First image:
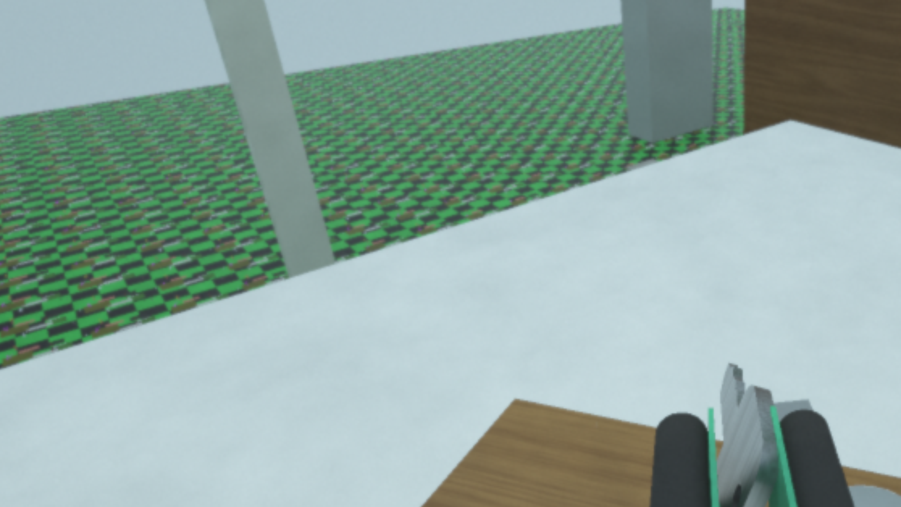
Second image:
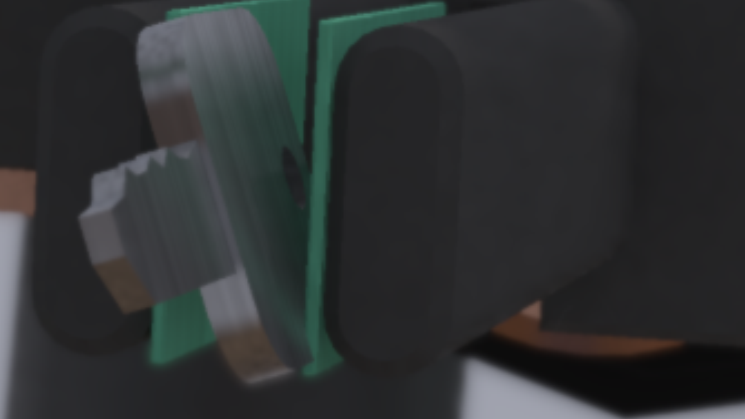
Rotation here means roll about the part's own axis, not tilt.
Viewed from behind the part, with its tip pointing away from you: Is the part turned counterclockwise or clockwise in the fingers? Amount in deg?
20° clockwise
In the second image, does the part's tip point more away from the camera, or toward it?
toward
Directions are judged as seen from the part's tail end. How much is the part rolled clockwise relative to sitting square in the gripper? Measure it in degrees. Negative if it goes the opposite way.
20
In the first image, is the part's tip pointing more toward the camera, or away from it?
away
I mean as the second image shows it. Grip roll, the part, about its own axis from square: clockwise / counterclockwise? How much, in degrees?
20° counterclockwise
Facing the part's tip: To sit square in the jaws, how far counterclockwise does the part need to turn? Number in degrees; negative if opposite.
-20
